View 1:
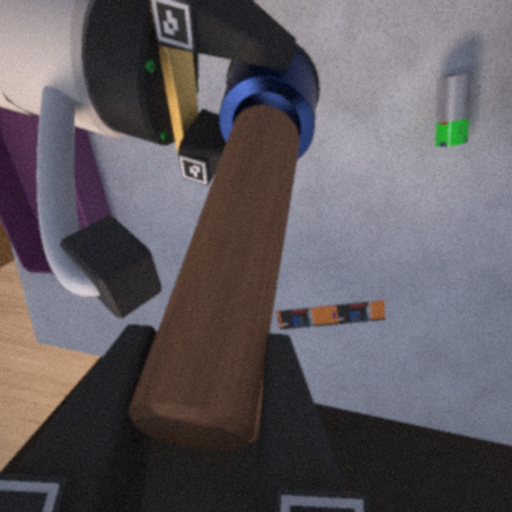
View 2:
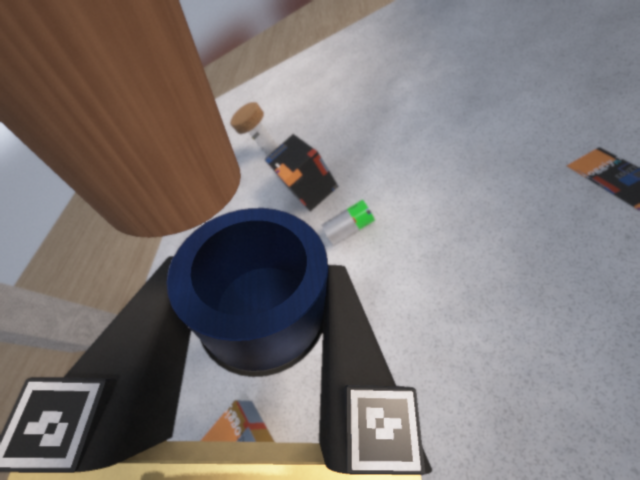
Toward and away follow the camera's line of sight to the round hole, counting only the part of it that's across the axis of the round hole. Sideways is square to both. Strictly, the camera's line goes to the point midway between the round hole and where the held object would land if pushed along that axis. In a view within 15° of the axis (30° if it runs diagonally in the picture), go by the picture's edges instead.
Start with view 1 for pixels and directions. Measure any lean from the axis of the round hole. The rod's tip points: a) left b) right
b
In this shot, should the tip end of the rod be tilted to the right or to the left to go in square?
It should be tilted to the left.
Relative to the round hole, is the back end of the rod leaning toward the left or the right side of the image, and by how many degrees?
Toward the left side, 3 degrees
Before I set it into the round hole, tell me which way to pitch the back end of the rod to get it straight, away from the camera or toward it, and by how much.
Away from the camera by 4°
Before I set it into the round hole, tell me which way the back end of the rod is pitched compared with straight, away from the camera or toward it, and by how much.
Toward the camera by 4°
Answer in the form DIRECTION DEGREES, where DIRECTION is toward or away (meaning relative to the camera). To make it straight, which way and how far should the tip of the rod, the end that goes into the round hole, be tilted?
toward 4
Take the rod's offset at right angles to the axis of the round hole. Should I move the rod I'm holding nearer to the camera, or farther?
I should move it farther.
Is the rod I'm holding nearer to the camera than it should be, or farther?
It's nearer than it should be.
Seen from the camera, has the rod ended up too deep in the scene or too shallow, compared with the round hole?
Too shallow
